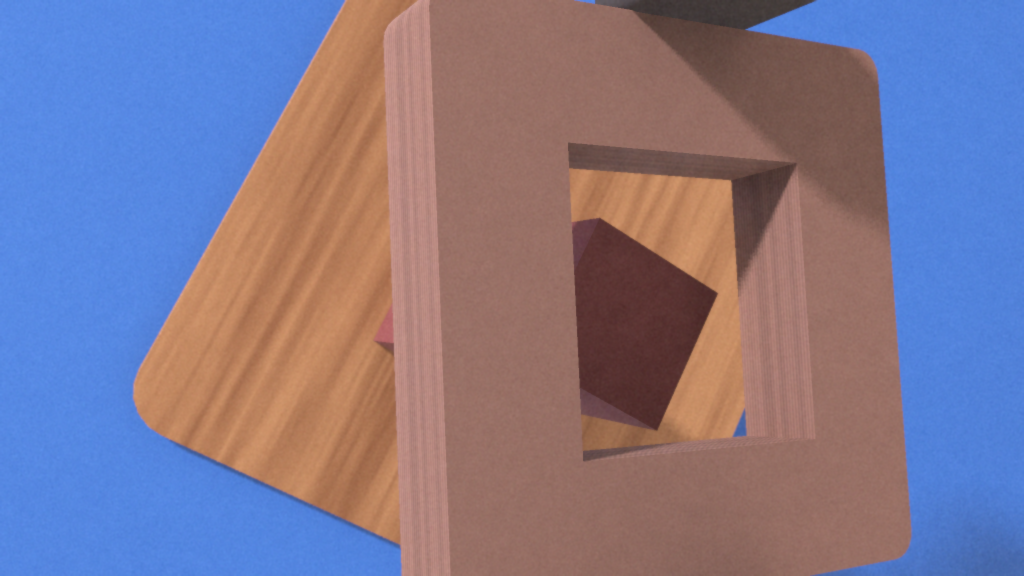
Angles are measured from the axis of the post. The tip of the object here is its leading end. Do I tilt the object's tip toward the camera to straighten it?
No.

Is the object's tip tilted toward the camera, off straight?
Yes.

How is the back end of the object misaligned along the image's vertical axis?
Tilted up

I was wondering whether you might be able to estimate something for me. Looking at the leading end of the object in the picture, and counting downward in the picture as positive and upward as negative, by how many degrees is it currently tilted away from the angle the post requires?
+5°

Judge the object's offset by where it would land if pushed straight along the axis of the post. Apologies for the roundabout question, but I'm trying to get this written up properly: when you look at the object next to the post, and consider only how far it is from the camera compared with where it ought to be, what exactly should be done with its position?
Move it farther from the camera

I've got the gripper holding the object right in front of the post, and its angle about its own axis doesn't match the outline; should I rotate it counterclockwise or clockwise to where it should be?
Rotate it 28° clockwise.

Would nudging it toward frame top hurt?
Yes
